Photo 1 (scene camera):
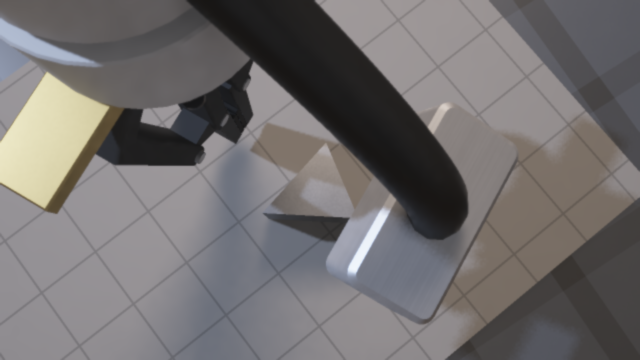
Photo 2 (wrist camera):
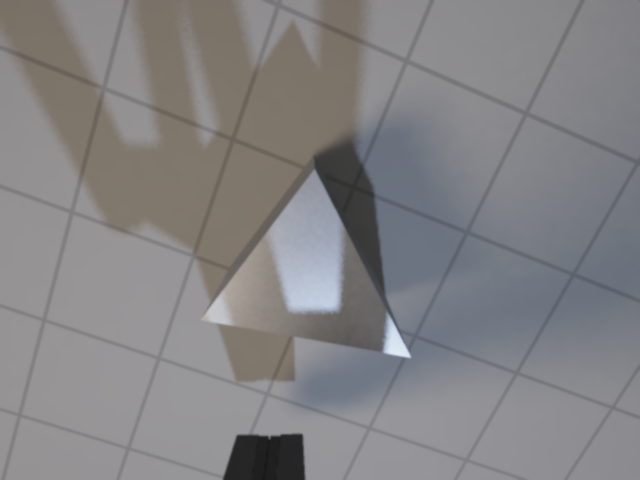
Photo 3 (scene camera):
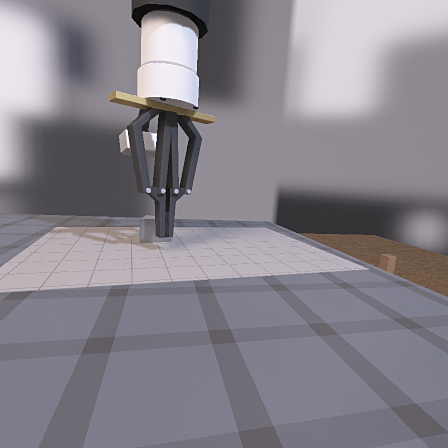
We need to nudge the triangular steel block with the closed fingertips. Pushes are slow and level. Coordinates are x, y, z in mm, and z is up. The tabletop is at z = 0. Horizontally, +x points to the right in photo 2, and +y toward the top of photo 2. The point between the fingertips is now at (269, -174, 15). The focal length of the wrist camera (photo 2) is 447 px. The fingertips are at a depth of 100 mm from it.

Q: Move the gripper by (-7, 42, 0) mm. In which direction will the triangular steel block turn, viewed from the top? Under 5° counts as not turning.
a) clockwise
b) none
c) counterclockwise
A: a

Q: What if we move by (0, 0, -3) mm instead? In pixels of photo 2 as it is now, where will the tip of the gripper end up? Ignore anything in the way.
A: (271, 445)
